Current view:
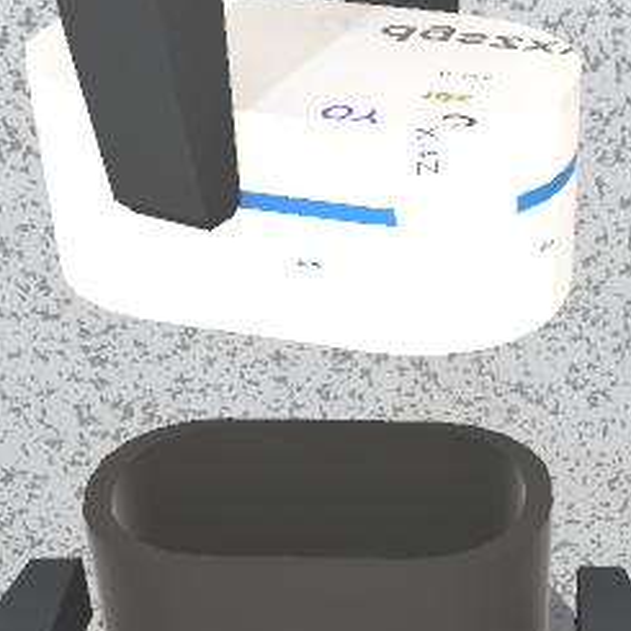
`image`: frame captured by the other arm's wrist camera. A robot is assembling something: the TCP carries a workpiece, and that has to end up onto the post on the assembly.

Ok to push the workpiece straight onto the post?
No. Turn the workpiece 15° counterclockwise, as seen from its rear end. Move the workpiece 1 mm left and 14 mm to the near side. Then slide it straight on.
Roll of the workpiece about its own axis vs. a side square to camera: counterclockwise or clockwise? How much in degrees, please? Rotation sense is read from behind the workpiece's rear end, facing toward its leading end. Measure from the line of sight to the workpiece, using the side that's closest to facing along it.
clockwise, 22°
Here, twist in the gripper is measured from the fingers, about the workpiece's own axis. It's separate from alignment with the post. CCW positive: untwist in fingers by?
-12°
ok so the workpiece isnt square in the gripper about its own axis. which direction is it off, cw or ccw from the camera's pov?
ccw
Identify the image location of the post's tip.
(320,488)
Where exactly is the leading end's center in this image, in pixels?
(318,267)
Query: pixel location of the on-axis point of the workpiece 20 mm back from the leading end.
(305,68)
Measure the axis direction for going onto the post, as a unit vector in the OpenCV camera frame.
[-0.02, 0.78, 0.62]
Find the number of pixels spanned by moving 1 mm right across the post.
9.9
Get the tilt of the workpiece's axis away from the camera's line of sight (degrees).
65°
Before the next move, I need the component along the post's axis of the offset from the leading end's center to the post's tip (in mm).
18 mm
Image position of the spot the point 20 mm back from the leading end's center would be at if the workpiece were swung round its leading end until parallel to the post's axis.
(305,68)
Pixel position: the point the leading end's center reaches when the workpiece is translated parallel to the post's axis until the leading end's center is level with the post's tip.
(328,417)
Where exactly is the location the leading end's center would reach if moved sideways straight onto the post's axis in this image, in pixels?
(309,332)
